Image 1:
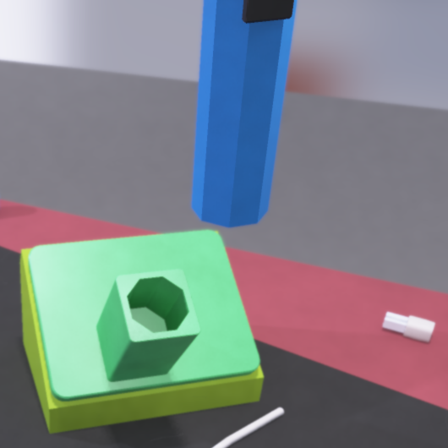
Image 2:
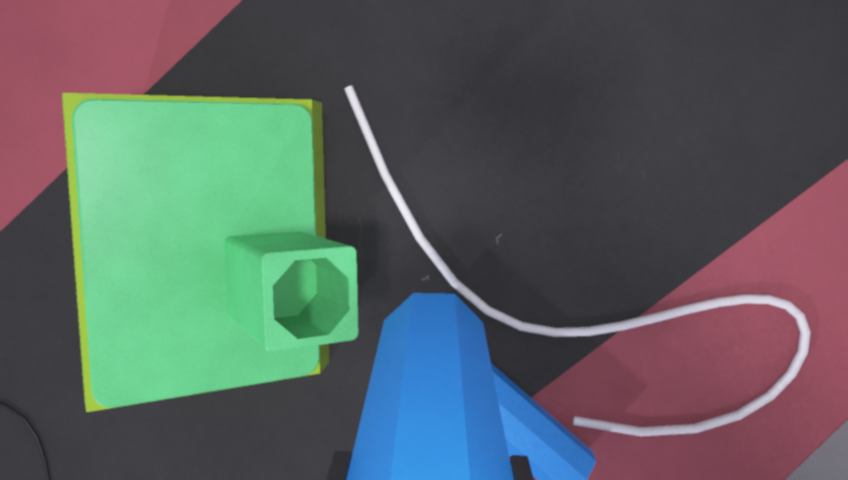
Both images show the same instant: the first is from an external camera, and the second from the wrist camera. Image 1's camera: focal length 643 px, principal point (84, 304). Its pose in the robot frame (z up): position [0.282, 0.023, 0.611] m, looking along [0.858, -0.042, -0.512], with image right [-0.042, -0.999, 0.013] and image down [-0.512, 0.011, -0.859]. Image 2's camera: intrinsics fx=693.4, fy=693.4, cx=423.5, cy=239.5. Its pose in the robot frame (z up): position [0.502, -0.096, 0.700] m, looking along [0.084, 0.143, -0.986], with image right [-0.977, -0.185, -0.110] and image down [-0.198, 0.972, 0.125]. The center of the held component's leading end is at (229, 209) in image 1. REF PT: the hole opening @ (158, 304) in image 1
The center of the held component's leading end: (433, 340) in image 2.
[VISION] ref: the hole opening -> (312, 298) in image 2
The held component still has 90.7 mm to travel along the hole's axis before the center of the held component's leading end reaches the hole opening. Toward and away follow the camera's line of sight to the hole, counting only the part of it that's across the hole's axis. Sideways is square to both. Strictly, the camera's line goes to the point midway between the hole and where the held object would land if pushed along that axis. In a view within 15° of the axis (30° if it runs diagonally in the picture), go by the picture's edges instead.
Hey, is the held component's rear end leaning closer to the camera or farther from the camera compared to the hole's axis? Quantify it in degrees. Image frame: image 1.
farther, 20 deg

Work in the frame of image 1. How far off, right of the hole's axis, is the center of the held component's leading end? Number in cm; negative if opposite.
+0.51

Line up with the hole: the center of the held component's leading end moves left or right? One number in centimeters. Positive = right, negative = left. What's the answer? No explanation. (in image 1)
-0.51

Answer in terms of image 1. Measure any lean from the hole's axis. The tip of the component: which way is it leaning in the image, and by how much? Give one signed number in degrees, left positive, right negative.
-23°

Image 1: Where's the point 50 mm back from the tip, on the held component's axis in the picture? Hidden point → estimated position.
(242, 77)

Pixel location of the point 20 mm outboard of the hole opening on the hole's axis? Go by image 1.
(168, 286)

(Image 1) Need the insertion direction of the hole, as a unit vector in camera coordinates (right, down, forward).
[-0.15, 0.42, 0.89]

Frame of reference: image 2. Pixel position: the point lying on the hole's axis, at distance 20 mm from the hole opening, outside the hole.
(330, 308)

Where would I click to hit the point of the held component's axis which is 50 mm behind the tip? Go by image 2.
(431, 427)

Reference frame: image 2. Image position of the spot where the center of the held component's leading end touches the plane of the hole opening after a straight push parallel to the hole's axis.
(319, 286)

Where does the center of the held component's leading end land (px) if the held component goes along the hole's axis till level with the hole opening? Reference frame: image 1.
(167, 308)

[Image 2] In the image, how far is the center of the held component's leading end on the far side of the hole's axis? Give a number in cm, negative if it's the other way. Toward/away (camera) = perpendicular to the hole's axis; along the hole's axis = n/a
+0.02
